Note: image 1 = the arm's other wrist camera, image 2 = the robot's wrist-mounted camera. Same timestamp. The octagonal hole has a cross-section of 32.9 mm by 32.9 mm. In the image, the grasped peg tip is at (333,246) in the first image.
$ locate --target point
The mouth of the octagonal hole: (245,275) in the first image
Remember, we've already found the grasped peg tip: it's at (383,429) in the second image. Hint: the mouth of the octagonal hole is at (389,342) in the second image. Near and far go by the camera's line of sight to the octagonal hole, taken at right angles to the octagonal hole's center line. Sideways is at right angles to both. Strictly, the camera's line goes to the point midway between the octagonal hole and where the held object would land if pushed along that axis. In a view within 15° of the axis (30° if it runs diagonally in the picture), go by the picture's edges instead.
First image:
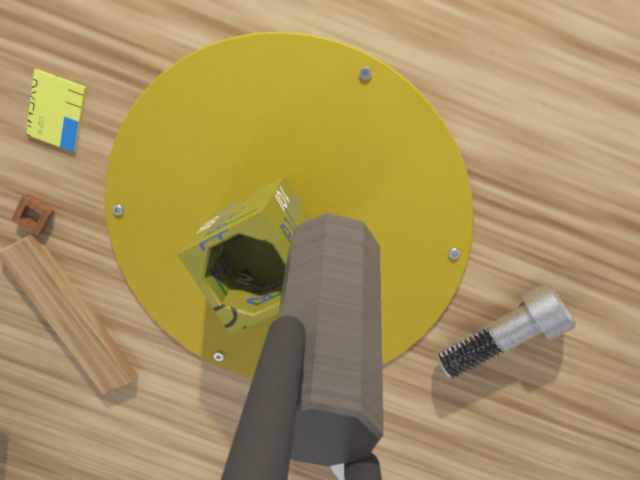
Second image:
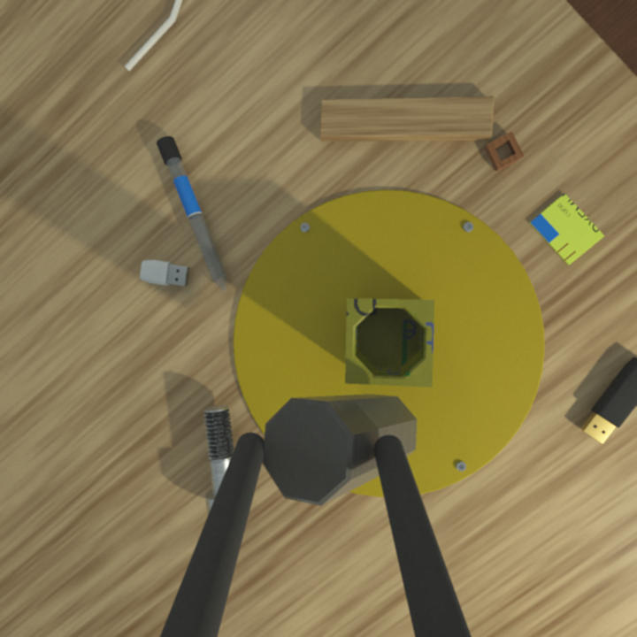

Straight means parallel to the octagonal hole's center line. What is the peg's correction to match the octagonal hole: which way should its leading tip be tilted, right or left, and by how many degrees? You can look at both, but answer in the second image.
Left, 18.9 degrees
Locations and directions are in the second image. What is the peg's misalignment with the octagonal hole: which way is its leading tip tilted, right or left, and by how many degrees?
Right, 18.9 degrees
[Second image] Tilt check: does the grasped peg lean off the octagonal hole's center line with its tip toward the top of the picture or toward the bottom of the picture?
Down
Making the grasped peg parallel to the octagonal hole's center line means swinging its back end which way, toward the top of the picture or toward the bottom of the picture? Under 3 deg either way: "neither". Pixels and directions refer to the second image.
Down
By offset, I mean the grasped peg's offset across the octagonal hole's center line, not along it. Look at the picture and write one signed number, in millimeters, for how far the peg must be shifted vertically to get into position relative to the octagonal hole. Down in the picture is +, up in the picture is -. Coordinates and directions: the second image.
-40.0 mm
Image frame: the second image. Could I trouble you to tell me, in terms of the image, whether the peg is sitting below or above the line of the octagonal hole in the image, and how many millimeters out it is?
Below, 40.0 mm
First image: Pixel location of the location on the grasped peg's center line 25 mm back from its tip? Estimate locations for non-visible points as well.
(330,296)
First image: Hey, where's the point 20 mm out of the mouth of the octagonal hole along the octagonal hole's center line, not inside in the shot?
(233,298)
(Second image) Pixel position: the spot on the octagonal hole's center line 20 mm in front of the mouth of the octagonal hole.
(389,346)
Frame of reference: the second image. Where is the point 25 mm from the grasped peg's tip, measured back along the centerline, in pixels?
(363,435)
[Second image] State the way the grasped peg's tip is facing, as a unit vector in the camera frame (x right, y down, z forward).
[0.45, 0.13, 0.89]
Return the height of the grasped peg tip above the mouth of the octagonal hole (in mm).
7.7
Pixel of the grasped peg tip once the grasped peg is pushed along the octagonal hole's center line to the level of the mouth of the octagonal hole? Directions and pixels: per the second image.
(383,425)
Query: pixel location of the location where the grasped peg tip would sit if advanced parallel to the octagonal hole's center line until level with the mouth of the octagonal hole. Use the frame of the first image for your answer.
(335,238)
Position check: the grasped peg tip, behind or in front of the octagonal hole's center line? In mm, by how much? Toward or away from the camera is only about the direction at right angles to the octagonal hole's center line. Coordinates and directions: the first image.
29.2 mm in front
